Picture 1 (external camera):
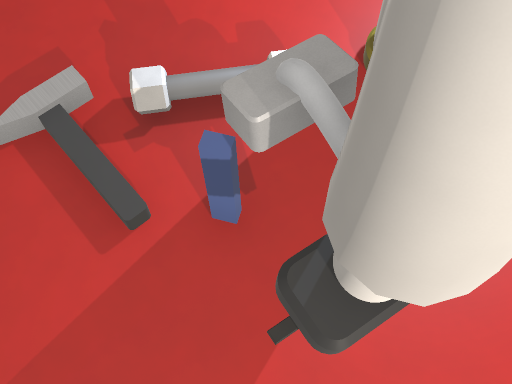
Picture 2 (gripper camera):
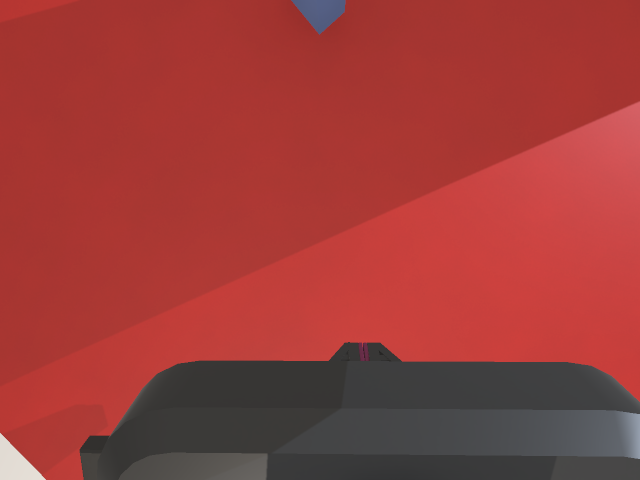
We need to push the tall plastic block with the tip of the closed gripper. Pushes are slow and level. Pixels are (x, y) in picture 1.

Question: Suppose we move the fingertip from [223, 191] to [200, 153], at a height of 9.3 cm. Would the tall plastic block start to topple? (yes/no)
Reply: yes
